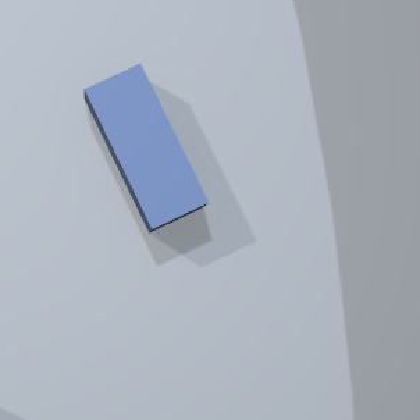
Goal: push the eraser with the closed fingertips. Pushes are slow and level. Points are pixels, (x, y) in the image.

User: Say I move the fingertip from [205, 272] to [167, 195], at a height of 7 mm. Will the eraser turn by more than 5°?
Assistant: No
